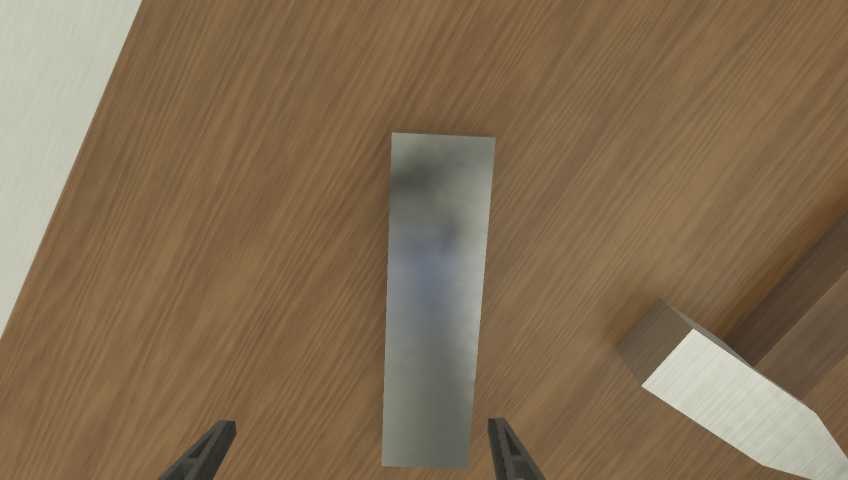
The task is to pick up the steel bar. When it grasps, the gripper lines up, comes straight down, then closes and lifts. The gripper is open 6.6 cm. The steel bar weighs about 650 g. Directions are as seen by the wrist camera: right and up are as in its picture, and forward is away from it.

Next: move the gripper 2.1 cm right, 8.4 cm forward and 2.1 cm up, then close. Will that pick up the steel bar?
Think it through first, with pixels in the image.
Open fingertips: (356, 306) and (515, 304)
Their height above the table: 0.5 cm
Way in: clear.
The fingers overlap it by 1.0 cm from their tips.
Width at the pads: 3.7 cm
Once gripped, the pads press on it head-on.
Weight: about 650 g
Center of mass: (432, 309), 0.1 cm horizontally from the middle of where it's gripped
The pads can hold that.
Answer: Yes.
